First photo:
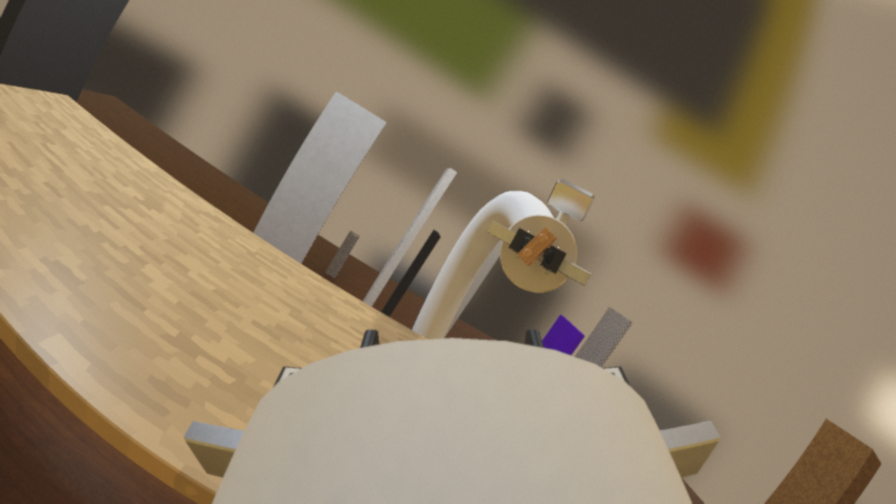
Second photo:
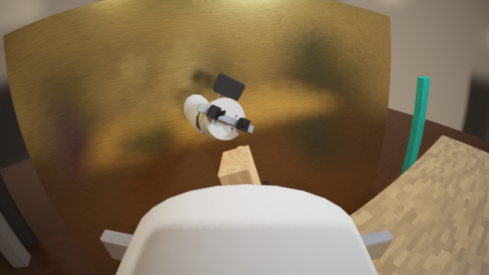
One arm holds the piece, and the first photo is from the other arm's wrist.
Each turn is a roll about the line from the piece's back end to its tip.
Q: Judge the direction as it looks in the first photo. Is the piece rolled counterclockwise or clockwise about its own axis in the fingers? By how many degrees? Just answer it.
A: 16.8 deg clockwise
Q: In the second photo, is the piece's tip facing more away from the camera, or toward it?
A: away
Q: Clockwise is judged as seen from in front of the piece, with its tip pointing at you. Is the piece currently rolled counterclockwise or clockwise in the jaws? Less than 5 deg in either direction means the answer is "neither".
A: clockwise
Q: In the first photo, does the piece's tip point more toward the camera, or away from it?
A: toward
